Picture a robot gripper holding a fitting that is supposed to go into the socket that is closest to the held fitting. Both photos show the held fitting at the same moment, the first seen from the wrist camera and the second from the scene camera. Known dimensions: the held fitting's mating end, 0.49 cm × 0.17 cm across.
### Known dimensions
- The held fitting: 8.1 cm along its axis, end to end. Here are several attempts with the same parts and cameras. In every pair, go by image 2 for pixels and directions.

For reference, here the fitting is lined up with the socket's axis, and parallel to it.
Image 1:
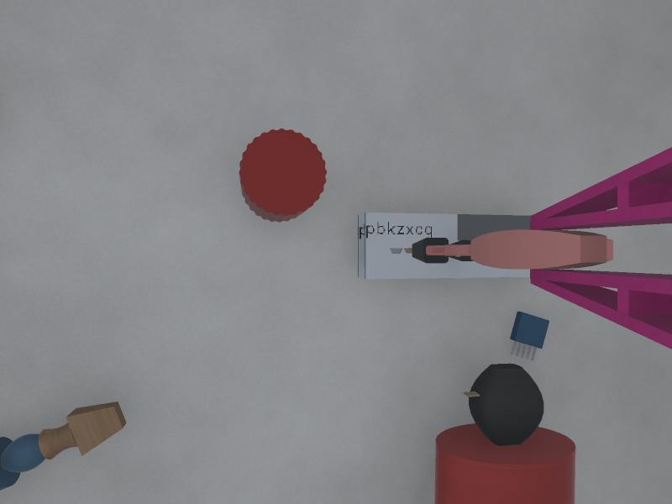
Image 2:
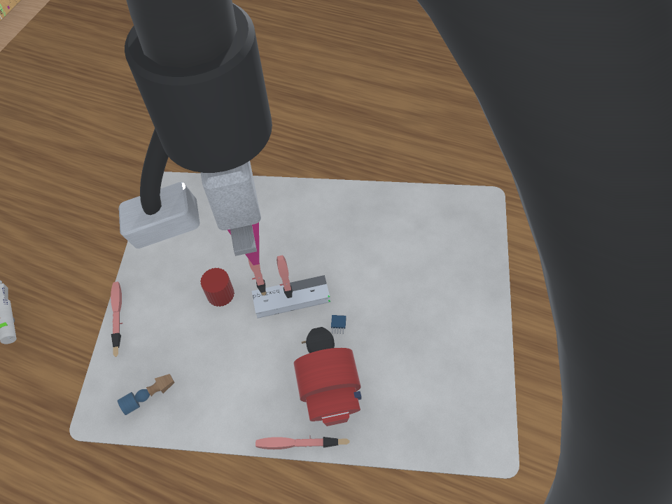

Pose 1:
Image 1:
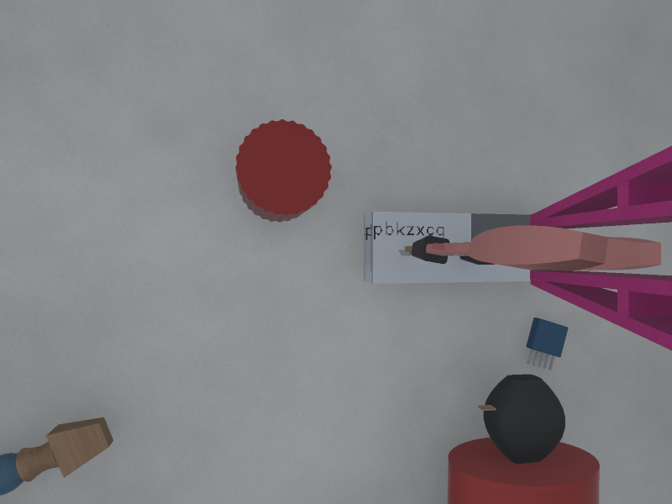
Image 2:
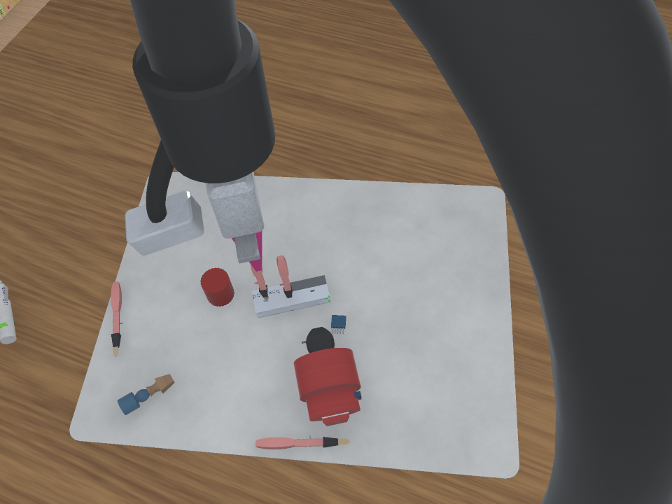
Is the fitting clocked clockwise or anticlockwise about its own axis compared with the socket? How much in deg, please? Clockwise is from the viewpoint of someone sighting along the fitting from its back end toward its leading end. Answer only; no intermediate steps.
clockwise, 9°

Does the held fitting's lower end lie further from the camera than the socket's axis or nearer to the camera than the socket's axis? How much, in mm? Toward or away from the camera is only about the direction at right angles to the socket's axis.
further, 0.9 mm

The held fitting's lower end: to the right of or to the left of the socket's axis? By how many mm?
right, 0.8 mm

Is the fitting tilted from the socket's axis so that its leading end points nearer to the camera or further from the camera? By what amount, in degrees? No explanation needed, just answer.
0°

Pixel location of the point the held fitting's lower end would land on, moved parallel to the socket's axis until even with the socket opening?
(266, 299)

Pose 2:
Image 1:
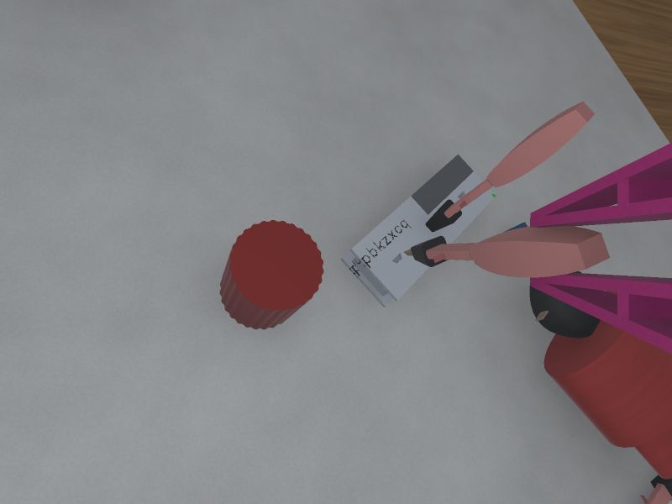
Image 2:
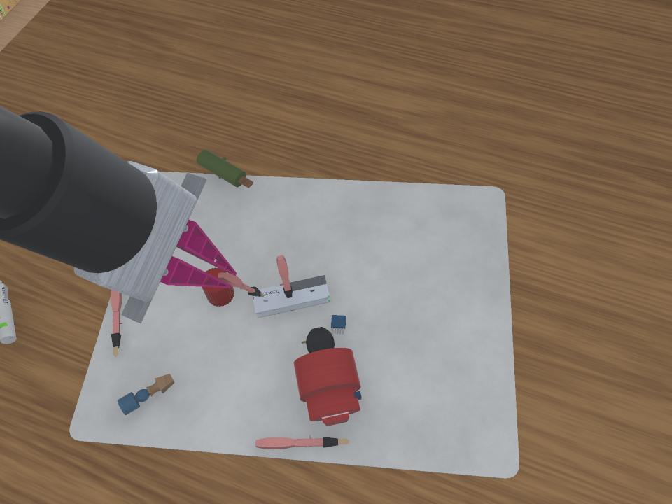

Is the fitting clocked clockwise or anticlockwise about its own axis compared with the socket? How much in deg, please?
clockwise, 17°

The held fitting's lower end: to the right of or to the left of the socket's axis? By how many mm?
left, 1.5 mm

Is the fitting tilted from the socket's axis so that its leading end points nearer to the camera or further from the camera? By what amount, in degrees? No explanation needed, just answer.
further, 8°

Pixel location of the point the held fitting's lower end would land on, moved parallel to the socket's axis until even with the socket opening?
(264, 301)

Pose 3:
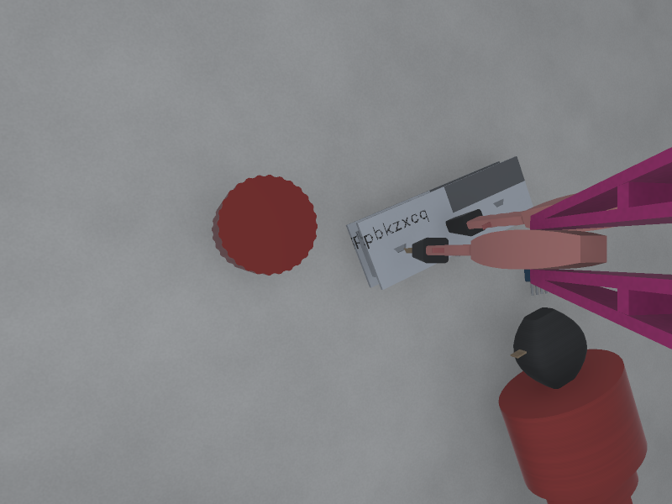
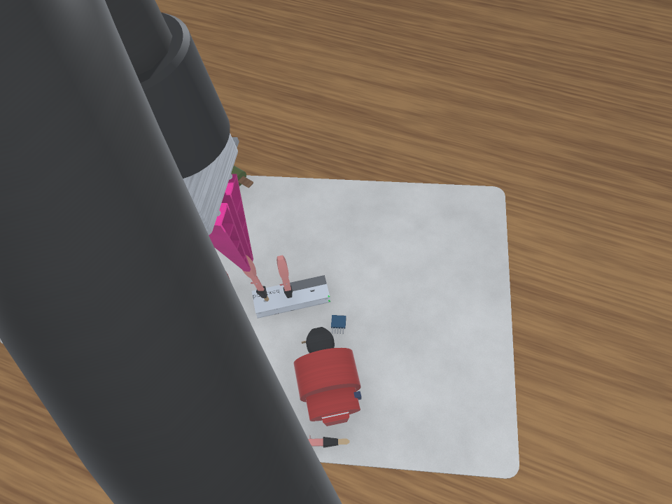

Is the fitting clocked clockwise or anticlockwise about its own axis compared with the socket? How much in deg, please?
clockwise, 22°

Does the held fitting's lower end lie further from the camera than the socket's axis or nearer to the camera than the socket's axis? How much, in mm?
nearer, 1.4 mm

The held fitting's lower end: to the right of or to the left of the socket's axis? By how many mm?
right, 1.2 mm

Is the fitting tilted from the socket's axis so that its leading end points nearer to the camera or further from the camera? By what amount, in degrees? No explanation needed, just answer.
nearer, 4°

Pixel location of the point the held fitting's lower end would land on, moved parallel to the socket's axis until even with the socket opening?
(267, 301)

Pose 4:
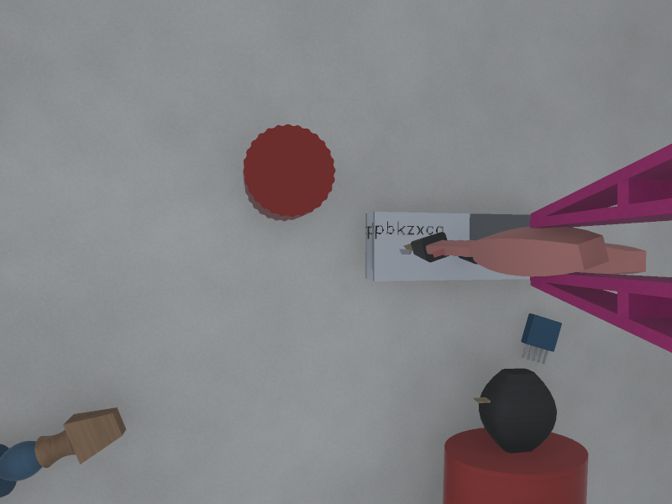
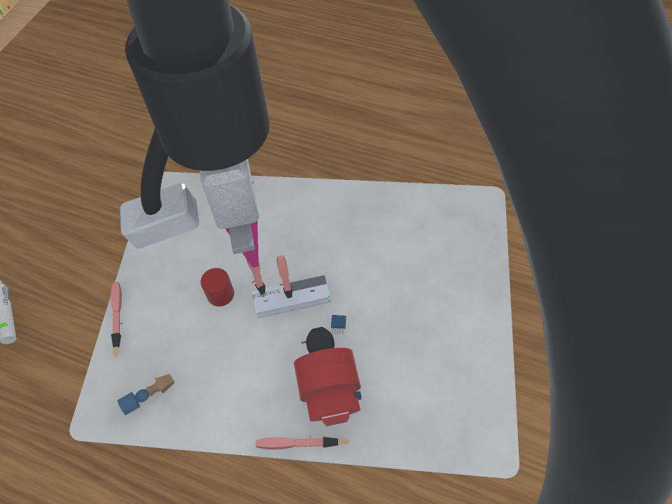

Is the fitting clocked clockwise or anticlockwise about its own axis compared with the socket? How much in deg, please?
anticlockwise, 18°

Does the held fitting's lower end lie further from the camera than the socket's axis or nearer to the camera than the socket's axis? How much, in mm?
further, 2.3 mm

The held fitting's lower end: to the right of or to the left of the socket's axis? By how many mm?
left, 1.1 mm

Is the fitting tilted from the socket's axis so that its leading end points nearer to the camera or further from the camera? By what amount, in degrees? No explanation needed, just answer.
0°

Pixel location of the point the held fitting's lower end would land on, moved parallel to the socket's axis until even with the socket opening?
(264, 299)
